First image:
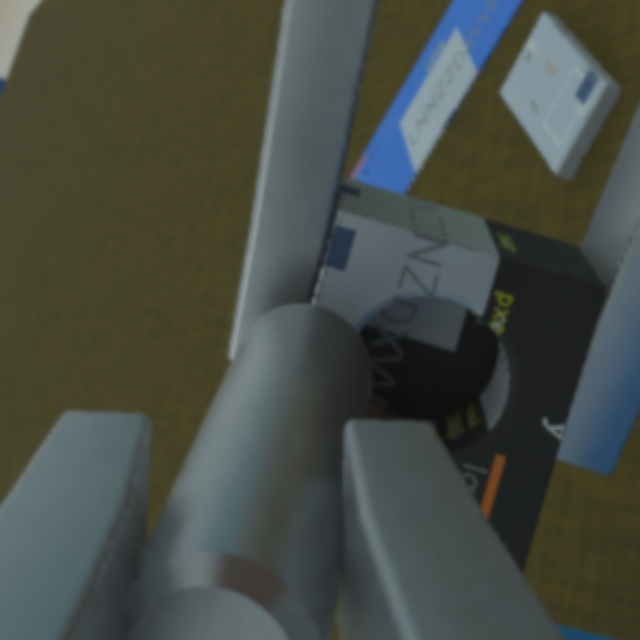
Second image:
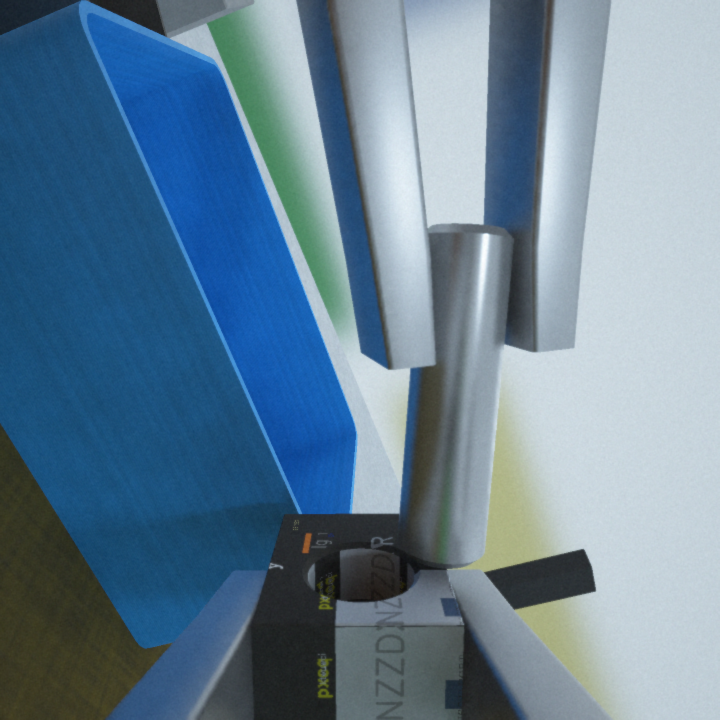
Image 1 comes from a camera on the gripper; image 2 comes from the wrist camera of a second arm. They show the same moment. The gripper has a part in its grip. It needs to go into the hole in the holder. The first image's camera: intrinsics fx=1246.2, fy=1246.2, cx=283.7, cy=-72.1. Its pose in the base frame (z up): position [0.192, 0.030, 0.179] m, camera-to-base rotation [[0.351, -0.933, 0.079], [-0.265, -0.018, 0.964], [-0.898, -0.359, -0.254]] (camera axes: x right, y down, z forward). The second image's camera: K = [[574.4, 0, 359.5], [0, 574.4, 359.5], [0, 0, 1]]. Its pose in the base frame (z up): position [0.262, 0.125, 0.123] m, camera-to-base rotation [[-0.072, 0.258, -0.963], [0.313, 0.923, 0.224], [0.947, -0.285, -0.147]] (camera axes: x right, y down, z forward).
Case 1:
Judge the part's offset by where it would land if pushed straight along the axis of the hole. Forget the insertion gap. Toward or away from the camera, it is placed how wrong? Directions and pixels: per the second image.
Too far away from the camera
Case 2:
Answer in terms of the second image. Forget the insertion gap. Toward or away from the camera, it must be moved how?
Toward the camera
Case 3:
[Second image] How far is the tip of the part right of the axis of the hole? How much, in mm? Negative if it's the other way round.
17.3
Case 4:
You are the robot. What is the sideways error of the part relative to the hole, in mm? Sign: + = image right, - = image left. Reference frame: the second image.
+17.3 mm
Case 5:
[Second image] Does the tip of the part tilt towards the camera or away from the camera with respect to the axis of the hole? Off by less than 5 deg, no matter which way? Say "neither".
neither
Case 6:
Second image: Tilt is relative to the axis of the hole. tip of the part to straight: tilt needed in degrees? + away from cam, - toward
+2°
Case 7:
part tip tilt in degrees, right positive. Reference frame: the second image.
-4
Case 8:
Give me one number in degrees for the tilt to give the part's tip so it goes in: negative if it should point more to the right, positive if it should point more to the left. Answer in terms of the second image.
-4°
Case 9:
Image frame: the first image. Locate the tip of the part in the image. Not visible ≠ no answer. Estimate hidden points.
(305, 366)
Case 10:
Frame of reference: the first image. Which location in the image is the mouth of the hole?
(428, 379)
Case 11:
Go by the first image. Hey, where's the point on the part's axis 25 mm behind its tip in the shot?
(281, 442)
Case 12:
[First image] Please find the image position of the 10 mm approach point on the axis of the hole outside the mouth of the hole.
(432, 407)
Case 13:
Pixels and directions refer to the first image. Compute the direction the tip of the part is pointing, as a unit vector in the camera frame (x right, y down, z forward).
[0.13, -0.02, 0.99]
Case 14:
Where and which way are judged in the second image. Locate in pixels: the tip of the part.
(439, 552)
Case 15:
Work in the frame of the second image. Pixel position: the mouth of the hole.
(361, 569)
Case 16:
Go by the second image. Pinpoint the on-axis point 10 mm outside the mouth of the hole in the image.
(361, 526)
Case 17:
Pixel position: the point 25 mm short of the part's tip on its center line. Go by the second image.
(449, 442)
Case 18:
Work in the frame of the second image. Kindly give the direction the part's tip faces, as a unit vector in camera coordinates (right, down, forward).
[-0.06, 0.99, 0.12]
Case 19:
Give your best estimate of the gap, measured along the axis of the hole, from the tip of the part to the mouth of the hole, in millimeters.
2.6
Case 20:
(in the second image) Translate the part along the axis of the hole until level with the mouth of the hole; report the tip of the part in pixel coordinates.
(439, 563)
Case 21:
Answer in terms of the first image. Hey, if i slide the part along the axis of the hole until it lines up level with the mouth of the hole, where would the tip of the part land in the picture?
(305, 359)
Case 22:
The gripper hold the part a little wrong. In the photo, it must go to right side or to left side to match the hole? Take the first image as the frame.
Right side
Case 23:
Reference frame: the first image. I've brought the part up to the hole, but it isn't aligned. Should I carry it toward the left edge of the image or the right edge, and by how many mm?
The right edge, 17.5 mm
